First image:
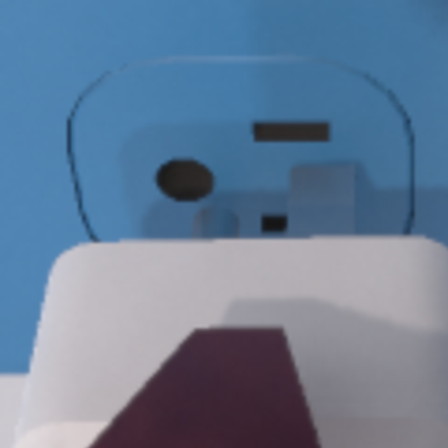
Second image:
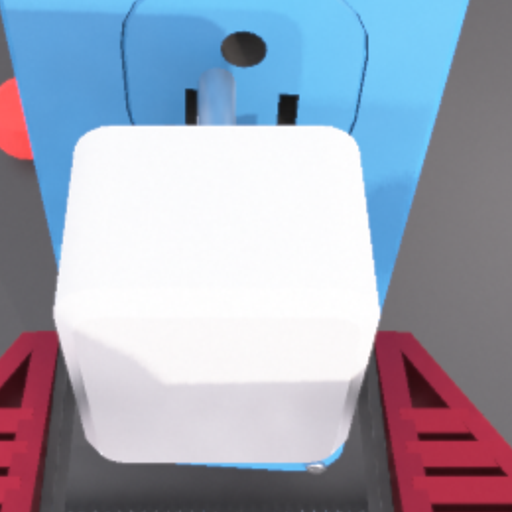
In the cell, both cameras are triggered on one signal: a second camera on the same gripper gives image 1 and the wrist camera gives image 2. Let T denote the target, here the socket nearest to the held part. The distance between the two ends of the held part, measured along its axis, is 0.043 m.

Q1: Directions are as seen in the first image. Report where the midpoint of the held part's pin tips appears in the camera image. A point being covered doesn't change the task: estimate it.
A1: [275, 219]
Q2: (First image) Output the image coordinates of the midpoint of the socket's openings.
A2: [243, 179]
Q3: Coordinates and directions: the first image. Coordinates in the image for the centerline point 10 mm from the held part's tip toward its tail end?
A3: [270, 287]
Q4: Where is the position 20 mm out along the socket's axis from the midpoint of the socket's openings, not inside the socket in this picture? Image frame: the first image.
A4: [231, 329]
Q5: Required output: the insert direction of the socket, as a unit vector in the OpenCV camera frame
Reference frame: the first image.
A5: [0.02, -0.71, 0.71]
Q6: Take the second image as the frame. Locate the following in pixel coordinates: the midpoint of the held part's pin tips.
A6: [216, 112]
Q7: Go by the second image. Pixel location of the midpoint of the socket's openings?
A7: [242, 84]
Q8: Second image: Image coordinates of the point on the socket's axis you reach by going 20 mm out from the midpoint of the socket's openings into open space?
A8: [234, 198]
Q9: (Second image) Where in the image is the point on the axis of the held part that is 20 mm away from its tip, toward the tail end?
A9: [216, 228]
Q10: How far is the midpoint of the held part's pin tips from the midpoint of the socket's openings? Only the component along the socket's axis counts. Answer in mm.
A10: 2 mm
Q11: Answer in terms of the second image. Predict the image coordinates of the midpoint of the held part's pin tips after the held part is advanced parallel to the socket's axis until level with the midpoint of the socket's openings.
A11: [217, 99]
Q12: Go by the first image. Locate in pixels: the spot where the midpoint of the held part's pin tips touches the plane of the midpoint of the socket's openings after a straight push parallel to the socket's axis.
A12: [276, 202]
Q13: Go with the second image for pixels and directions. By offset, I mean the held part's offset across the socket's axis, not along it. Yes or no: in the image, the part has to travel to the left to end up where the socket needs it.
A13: No
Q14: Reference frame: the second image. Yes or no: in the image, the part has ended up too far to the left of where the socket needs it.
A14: Yes
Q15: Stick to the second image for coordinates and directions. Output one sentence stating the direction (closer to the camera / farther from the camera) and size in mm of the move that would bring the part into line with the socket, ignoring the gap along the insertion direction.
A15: Move it 3 mm closer to the camera.
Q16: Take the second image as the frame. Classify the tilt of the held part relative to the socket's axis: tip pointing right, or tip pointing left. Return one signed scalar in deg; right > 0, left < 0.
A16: -3.7
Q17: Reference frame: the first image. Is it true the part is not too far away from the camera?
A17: No
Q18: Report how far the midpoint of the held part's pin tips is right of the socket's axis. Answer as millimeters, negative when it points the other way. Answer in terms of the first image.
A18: 3
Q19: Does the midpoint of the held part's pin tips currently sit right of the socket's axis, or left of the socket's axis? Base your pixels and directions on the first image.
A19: right
